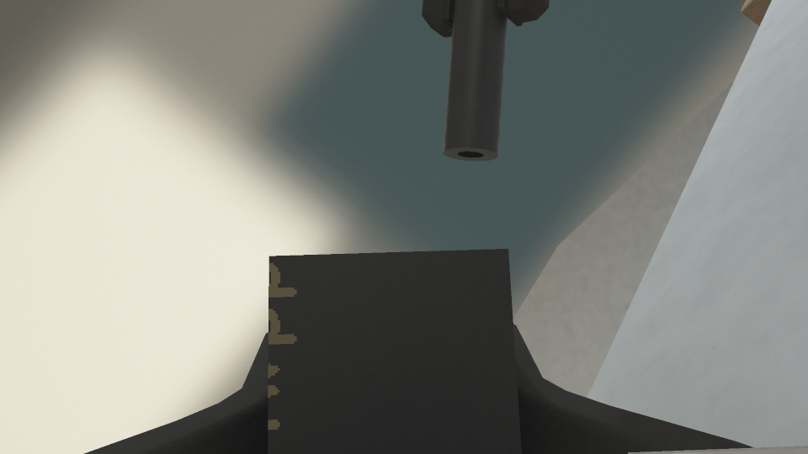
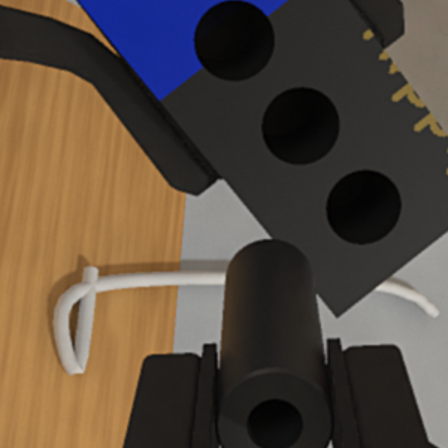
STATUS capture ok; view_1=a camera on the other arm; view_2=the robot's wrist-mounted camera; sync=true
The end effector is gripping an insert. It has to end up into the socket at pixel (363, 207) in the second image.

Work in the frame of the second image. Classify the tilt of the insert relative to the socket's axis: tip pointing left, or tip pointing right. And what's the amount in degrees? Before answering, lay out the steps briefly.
Tip at (269, 281)
30 mm back along its center line: (274, 414)
If it were straight, that would be at (329, 407)
The difference has a component of 54.7 px left
At about 13.58 px/mm, that's 54.7 / 13.58 = 4.0 mm
Its tail end leans asin(4.0 / 30) = 8° that way, so its tip points right
Final answer: right, 8°
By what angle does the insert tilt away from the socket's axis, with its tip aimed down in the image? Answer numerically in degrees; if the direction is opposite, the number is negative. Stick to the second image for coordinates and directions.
-1
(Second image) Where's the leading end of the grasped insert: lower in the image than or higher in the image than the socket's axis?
lower
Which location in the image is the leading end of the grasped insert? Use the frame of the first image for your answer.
(470, 154)
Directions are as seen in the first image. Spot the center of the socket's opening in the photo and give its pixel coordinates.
(397, 295)
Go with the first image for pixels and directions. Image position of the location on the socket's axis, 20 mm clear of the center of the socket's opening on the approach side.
(393, 174)
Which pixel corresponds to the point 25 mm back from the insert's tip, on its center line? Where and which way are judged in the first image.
(481, 2)
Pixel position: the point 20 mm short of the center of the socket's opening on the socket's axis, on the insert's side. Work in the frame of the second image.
(408, 257)
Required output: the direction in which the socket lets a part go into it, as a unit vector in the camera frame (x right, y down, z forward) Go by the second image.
[-0.18, -0.23, 0.96]
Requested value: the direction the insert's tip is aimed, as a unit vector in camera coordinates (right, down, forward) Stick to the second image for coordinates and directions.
[-0.05, -0.24, 0.97]
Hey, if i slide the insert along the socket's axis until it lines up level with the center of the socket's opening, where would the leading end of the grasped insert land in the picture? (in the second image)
(242, 224)
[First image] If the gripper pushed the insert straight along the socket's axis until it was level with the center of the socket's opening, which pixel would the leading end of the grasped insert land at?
(477, 288)
